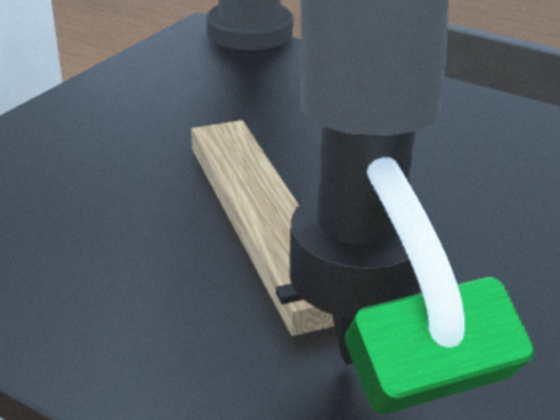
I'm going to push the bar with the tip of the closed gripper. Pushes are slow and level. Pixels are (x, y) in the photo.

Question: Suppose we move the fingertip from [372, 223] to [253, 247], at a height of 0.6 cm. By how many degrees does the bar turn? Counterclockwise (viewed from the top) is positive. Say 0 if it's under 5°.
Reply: -21
